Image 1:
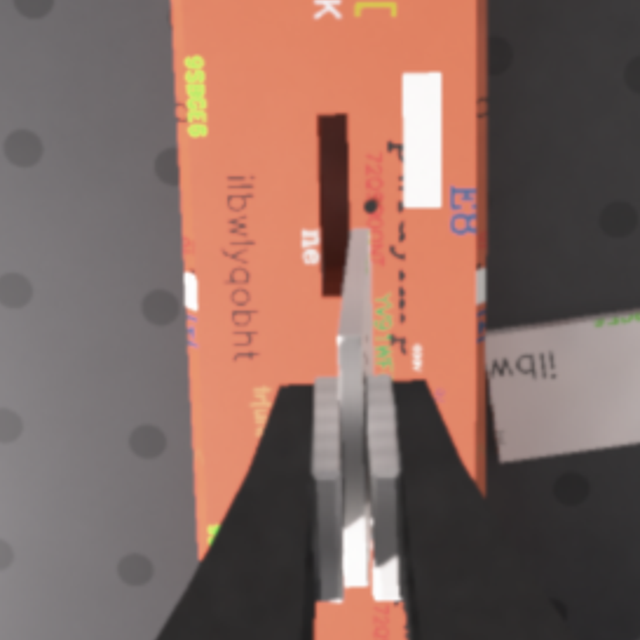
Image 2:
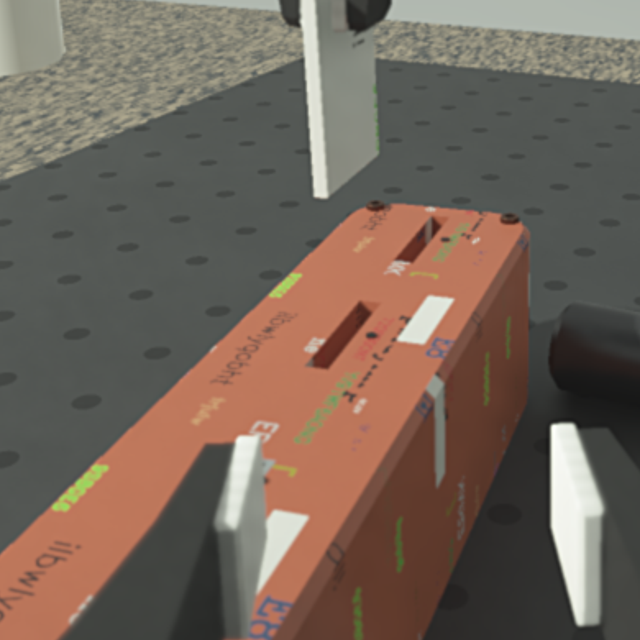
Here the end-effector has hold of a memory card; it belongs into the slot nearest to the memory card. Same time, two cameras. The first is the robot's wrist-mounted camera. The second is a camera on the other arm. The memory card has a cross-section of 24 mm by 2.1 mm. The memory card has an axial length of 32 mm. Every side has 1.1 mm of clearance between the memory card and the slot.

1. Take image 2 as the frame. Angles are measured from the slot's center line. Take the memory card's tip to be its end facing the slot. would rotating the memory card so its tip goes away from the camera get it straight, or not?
yes

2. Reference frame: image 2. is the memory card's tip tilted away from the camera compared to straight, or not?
no

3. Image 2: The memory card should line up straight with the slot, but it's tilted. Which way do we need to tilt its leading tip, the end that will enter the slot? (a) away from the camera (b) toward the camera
a

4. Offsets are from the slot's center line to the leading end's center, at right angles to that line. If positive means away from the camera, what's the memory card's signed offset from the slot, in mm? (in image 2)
-6.0 mm

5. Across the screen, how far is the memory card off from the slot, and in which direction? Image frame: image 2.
1.8 mm to the right

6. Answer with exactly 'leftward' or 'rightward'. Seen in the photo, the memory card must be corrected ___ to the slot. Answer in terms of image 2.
leftward

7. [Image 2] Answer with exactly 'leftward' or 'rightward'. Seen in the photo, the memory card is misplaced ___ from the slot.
rightward
